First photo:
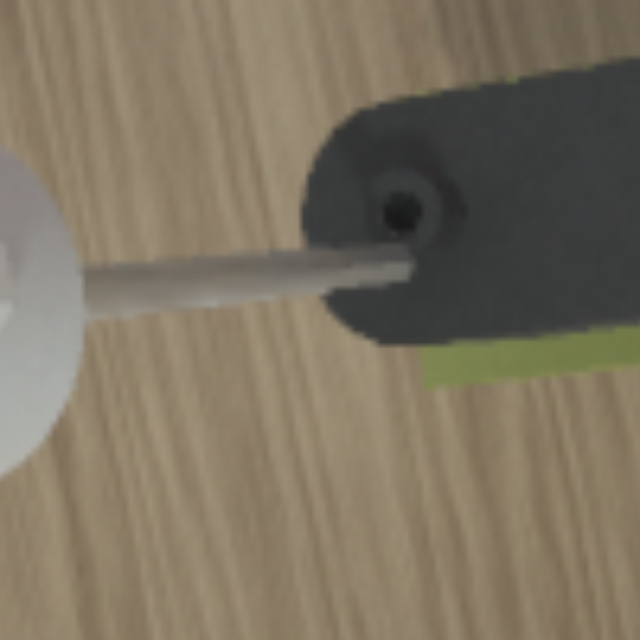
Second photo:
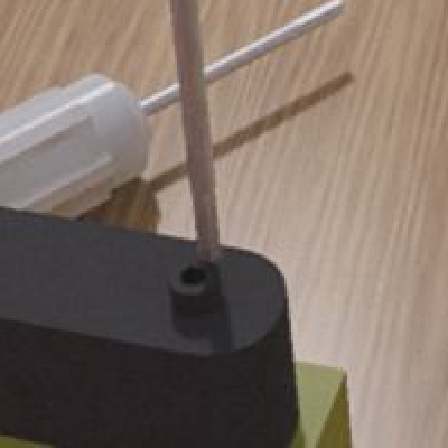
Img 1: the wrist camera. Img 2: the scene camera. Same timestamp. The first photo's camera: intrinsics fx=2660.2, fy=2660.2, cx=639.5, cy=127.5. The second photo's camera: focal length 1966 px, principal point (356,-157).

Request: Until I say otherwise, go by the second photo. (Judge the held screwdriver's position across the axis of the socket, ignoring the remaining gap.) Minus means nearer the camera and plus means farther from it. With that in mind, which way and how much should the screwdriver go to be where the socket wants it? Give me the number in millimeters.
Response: -2.8 mm
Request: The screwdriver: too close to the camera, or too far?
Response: Too far
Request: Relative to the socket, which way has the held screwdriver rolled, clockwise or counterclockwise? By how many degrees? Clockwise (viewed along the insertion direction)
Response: Can't tell exactly from this view: probably between 11° clockwise and 18° counterclockwise. I'd look again from closer, or from another side.
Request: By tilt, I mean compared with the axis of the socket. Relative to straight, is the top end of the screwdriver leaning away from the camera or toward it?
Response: It leans 2 degrees away from the camera.
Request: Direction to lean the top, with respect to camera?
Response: Toward the camera.
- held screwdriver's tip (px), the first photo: (397,262)
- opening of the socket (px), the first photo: (401,211)
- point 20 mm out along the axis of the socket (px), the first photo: (243,208)
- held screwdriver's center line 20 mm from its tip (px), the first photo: (239,278)
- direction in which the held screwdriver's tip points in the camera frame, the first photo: [0.40, 0.00, 0.92]
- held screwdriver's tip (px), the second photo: (209,255)
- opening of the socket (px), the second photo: (193,275)
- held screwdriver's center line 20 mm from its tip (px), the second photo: (195,116)
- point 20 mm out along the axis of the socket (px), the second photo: (175,140)
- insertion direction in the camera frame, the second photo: [0.06, 0.85, 0.52]
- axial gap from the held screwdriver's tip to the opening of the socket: 0.2 mm
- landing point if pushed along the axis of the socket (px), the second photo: (209,256)
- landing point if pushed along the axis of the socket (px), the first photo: (398,262)
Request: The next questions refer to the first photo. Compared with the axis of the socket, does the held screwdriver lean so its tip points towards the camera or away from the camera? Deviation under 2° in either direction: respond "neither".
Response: neither
